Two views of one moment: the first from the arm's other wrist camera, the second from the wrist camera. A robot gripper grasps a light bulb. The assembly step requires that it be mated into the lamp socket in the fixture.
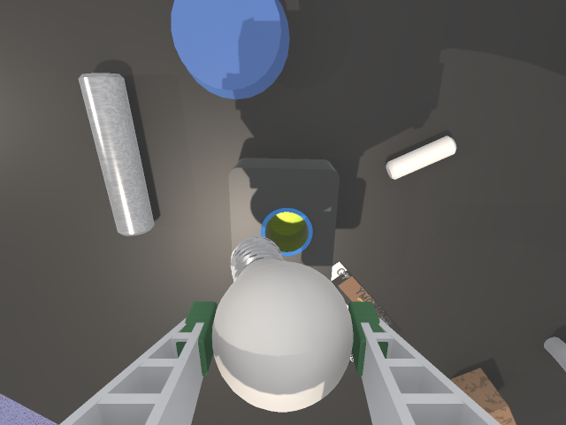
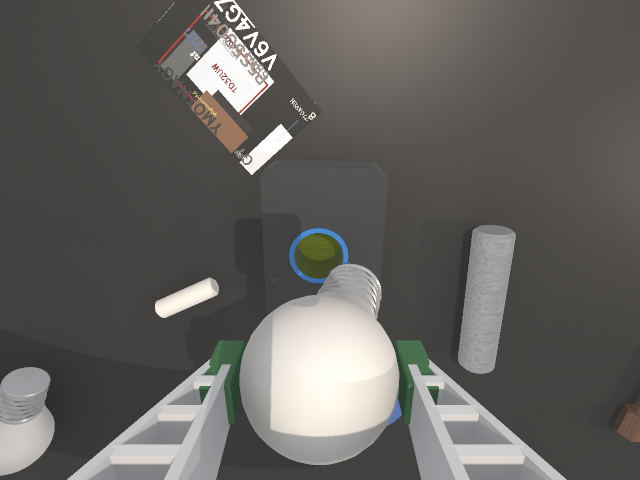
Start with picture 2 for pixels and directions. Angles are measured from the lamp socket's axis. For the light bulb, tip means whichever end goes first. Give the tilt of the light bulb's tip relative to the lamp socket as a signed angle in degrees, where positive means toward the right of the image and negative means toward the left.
+15°
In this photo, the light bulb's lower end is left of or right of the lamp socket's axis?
right
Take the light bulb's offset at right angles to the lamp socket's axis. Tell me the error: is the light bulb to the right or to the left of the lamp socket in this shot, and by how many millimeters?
To the right, 15.7 millimeters
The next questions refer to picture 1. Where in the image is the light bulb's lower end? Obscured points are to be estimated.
[255, 258]
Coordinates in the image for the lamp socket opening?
[286, 232]
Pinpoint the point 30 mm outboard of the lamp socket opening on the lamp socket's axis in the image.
[286, 255]
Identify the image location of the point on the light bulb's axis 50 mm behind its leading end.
[279, 321]
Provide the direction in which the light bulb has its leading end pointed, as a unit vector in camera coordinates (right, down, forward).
[-0.26, -0.33, 0.91]
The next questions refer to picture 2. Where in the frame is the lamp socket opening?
[318, 256]
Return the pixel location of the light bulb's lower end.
[353, 289]
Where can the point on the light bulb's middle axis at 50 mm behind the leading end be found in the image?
[324, 362]
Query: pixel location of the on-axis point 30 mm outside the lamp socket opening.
[317, 281]
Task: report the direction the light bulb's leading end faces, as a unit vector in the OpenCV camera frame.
[0.26, -0.36, 0.90]
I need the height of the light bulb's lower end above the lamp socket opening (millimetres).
35.6 mm
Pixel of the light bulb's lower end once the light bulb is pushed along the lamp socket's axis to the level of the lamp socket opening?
[348, 258]
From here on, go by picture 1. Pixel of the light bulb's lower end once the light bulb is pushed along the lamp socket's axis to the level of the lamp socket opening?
[260, 231]
